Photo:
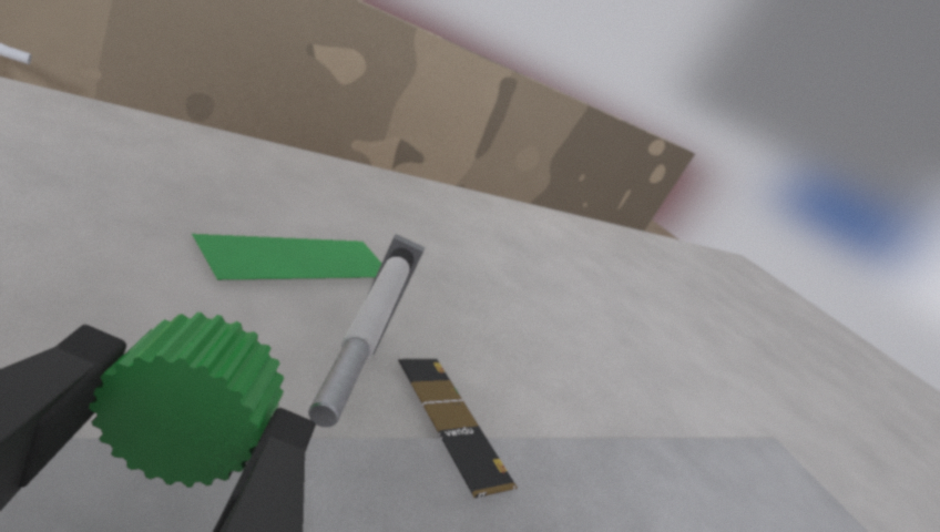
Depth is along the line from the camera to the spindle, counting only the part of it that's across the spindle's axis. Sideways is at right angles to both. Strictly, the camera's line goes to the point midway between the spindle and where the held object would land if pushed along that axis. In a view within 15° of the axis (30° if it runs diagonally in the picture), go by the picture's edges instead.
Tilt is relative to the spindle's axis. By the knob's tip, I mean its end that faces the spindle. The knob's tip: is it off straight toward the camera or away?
Away, by 2.9°.

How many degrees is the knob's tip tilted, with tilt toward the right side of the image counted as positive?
-4.0°

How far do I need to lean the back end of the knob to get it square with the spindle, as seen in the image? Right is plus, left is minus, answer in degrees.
-4.0°

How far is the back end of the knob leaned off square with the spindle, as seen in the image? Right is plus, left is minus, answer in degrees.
4.0°

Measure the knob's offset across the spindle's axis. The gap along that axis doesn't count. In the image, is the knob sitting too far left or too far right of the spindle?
Left

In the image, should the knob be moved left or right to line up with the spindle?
Right
